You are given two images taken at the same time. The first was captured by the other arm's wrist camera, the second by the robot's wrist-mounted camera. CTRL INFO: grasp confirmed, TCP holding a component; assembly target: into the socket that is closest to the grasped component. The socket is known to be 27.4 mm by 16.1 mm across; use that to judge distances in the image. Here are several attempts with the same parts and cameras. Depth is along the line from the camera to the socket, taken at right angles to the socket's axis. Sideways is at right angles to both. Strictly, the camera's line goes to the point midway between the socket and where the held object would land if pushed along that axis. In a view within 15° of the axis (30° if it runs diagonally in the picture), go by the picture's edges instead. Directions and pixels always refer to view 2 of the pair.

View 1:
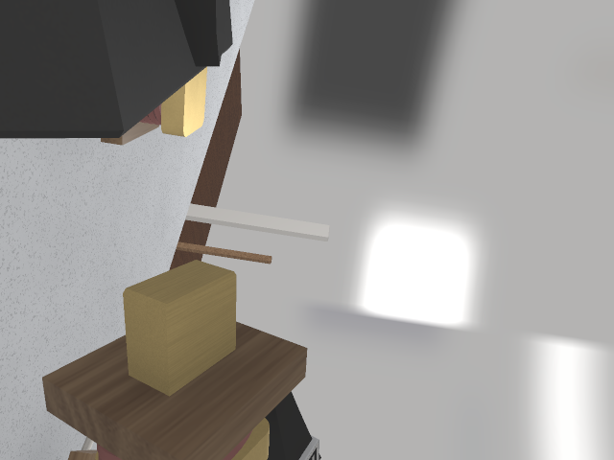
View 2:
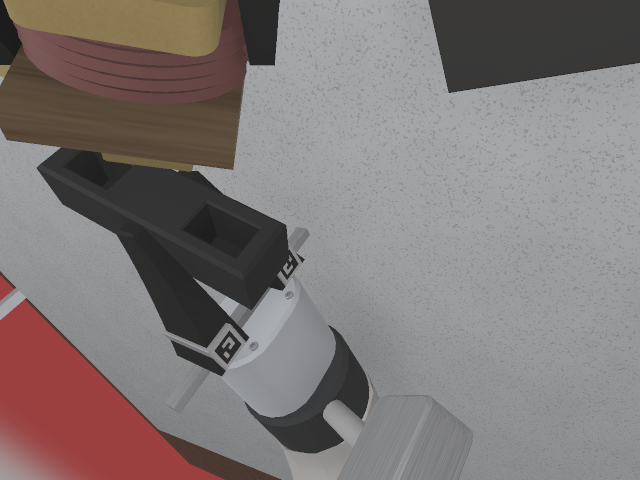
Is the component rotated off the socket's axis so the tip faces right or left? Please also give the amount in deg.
left, 9 degrees
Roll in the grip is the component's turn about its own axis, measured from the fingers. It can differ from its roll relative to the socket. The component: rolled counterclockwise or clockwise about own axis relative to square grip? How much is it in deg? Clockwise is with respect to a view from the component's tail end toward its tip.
0 degrees
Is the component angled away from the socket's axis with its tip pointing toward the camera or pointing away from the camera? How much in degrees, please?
away, 7 degrees
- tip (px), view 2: (153, 148)
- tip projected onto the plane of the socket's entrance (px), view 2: (187, 234)

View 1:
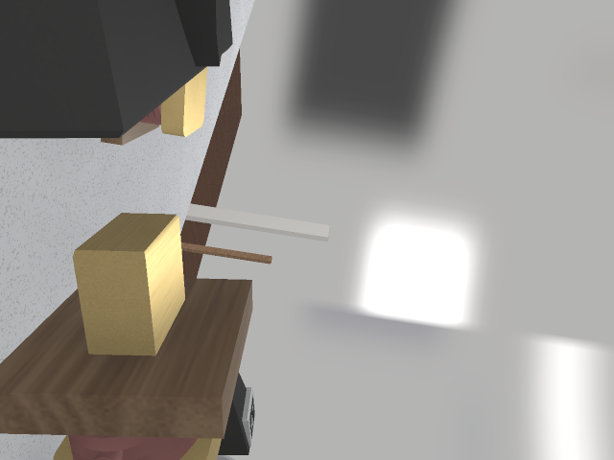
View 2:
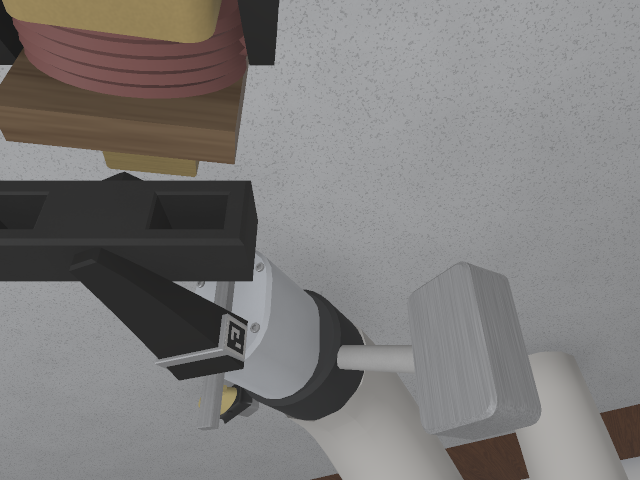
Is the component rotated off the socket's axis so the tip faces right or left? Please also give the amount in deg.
left, 8 degrees
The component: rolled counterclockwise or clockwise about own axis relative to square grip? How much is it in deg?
0 degrees
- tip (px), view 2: (157, 156)
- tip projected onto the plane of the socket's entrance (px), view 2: (180, 212)

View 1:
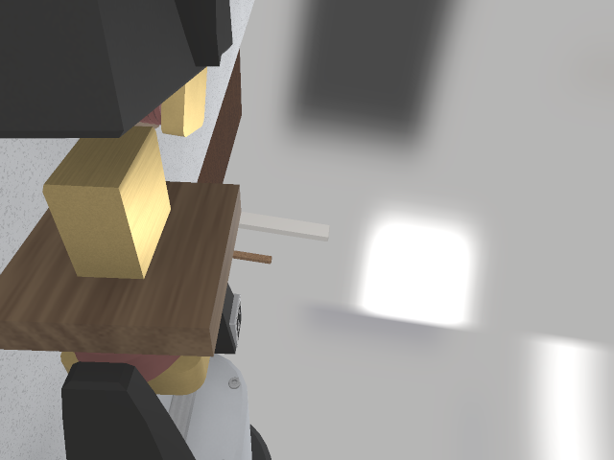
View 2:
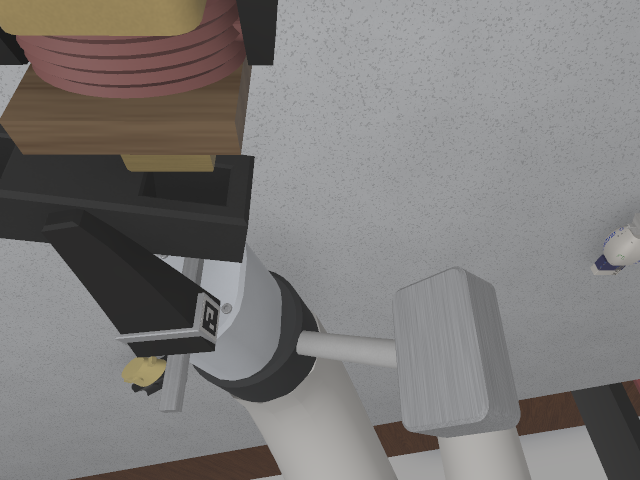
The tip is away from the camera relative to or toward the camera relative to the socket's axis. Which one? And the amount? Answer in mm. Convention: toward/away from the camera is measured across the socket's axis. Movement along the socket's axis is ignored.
away, 2.2 mm
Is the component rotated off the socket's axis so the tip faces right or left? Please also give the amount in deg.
right, 11 degrees
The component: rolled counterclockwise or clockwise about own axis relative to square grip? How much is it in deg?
0 degrees
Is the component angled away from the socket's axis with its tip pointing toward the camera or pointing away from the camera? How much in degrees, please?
toward, 5 degrees
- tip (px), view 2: (175, 154)
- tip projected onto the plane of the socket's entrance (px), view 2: (177, 174)

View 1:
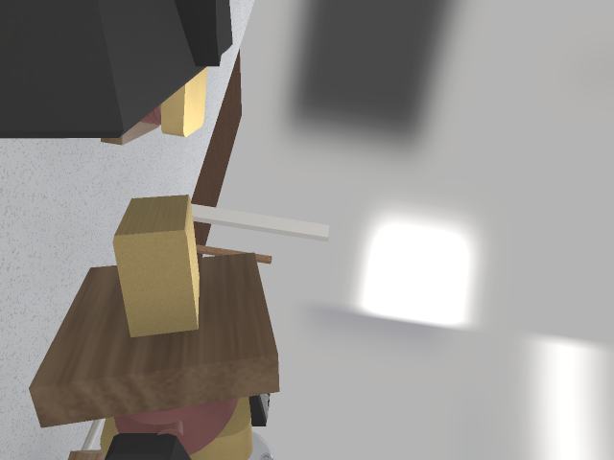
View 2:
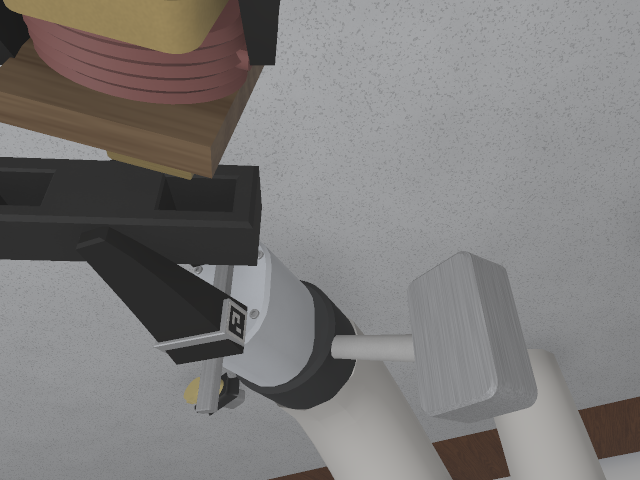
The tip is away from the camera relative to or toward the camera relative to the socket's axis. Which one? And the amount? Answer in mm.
toward, 3.6 mm
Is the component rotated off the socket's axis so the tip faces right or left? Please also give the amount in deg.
left, 5 degrees
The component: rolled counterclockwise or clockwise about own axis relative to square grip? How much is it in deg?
clockwise, 12 degrees
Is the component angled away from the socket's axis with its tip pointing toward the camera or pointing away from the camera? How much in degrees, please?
away, 2 degrees
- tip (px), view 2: (160, 153)
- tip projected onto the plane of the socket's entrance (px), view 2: (176, 205)

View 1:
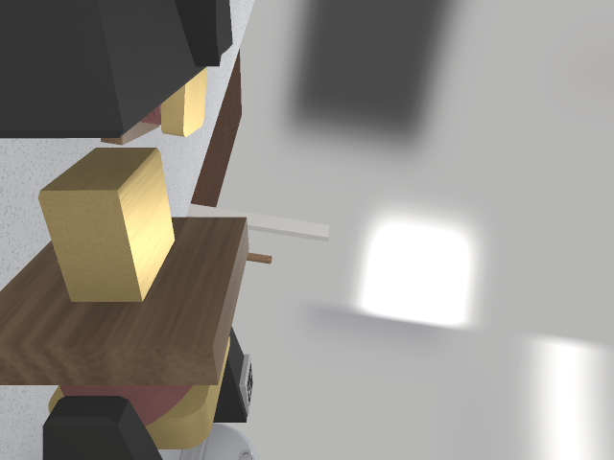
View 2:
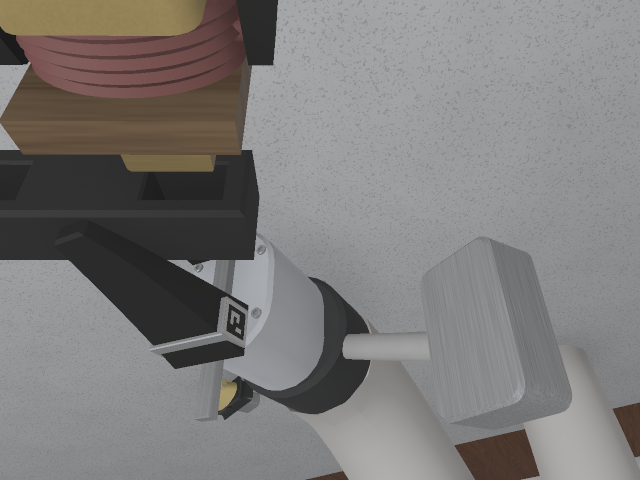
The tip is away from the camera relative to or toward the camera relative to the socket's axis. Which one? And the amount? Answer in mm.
0.0 mm
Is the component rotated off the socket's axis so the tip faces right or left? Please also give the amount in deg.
0 degrees
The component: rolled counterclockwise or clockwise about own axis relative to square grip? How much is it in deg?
0 degrees
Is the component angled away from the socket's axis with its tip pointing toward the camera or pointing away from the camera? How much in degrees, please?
0 degrees
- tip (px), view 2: (175, 154)
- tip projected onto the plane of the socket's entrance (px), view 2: (184, 180)
